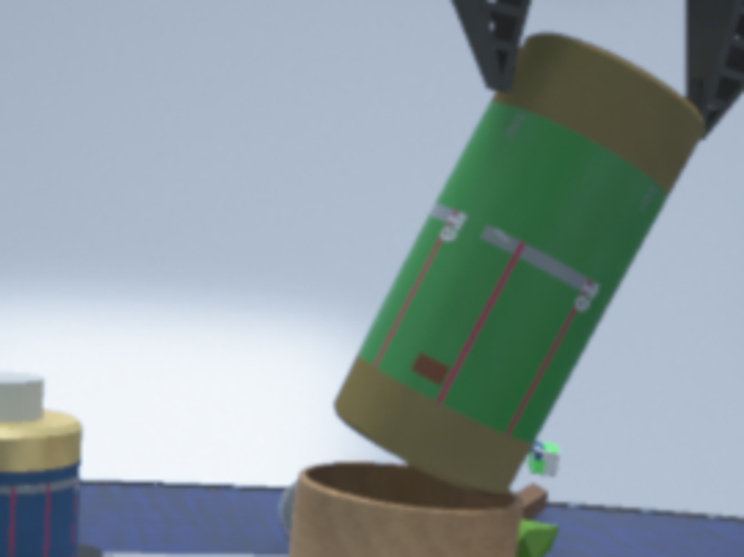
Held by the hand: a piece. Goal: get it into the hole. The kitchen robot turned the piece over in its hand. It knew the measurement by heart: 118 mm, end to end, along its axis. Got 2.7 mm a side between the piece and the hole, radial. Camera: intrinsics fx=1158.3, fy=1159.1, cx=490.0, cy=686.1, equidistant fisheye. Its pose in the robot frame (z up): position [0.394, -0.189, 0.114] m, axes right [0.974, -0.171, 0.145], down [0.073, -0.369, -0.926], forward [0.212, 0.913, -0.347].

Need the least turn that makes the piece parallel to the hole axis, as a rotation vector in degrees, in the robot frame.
[-2, -19, 0]

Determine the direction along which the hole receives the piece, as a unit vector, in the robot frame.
[0.00, 0.00, -1.00]

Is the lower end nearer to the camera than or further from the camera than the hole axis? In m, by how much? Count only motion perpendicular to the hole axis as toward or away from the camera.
Hard to tell from this view: somewhere between 0.0110 m nearer and 0.0060 m further. I'd look again from closer, or from another side.

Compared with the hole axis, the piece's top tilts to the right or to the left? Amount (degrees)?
right, 19 deg

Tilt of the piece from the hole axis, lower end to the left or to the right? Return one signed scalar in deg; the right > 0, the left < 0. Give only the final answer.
-19

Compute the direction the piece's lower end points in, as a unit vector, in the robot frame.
[-0.33, 0.03, -0.94]

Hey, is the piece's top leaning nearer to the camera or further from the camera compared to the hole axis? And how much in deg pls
further, 1 deg

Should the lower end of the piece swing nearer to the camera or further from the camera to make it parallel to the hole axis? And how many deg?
further, 1 deg

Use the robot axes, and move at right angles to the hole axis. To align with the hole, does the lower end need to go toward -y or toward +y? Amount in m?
Unclear from this view: probably between 0.0030 m -y and 0.0110 m +y. A closer look or another angle would help.
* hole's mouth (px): (410, 484)
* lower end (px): (417, 452)
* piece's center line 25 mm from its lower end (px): (458, 372)
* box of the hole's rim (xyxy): [305, 461, 515, 510]
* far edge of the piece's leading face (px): (418, 440)
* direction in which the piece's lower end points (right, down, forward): [-0.46, 0.84, 0.29]
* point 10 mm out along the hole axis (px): (415, 449)
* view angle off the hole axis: 79 deg
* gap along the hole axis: 0.0099 m
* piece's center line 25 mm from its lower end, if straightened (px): (429, 363)
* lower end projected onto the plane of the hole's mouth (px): (412, 487)
